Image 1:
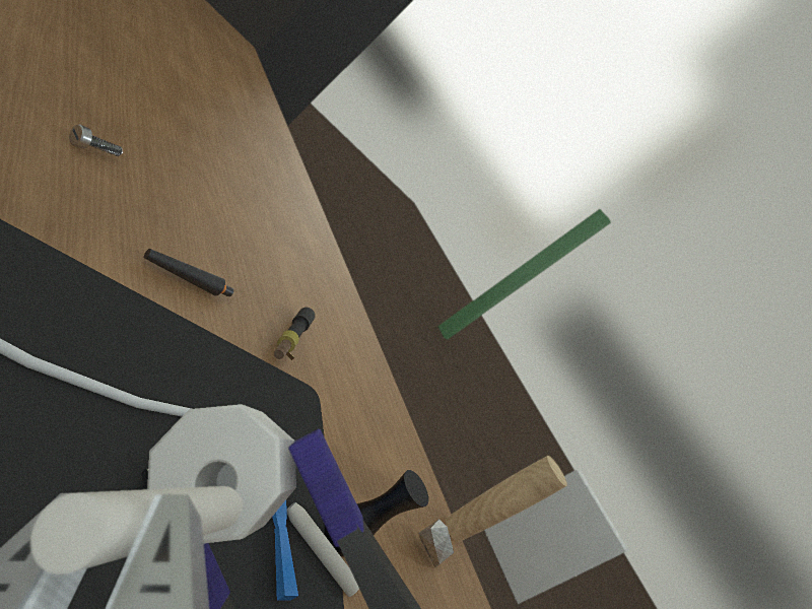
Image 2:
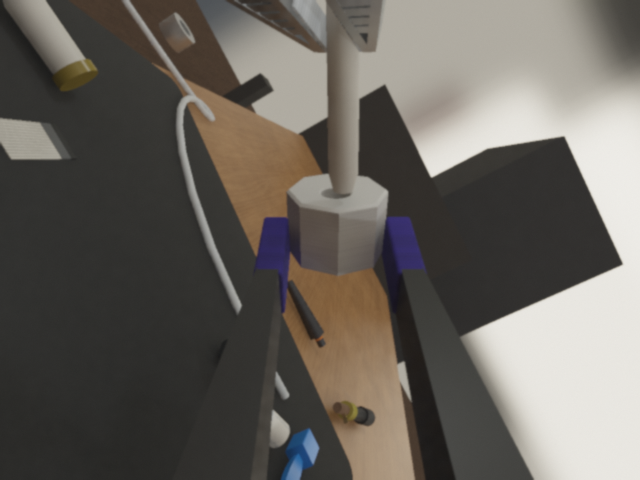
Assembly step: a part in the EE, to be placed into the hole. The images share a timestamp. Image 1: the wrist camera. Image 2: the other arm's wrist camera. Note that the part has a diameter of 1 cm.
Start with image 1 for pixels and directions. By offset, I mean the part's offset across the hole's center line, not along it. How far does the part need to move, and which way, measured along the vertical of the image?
6.6 mm toward the top

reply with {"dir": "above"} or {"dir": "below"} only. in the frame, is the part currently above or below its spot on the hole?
{"dir": "below"}

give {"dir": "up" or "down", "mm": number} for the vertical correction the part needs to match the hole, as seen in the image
{"dir": "up", "mm": 6.6}

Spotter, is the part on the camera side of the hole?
Yes

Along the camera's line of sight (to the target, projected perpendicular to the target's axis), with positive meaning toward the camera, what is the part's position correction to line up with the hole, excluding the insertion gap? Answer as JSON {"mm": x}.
{"mm": -4.2}

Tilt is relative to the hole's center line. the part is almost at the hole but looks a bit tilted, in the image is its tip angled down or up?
its tip is angled down.

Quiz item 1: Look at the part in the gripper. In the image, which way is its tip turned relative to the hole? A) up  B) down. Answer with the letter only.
B

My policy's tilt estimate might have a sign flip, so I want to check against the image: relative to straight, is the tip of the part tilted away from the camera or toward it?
The tip is tilted toward the camera.

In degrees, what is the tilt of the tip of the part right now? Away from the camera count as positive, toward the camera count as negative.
-2°

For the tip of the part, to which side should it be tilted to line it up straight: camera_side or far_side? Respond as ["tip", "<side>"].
["tip", "far_side"]
